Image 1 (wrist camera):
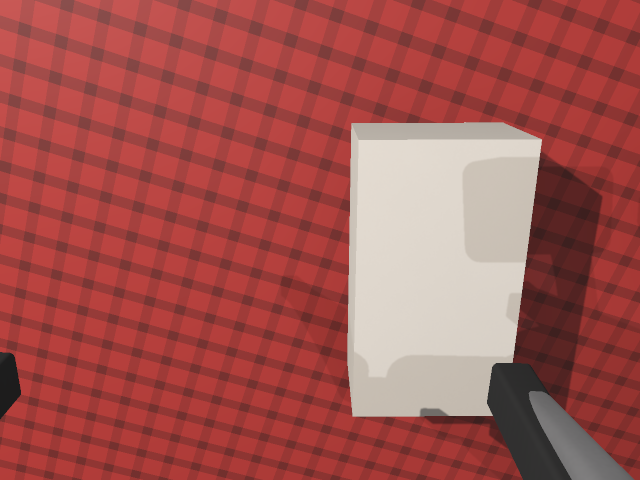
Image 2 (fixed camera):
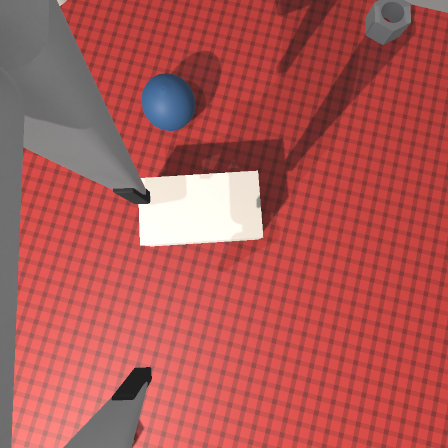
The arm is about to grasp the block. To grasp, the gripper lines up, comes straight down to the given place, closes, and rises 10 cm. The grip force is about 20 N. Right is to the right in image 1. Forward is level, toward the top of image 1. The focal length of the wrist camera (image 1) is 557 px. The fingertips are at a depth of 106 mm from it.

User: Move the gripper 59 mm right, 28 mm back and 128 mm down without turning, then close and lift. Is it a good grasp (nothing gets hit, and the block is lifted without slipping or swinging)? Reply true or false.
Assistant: true
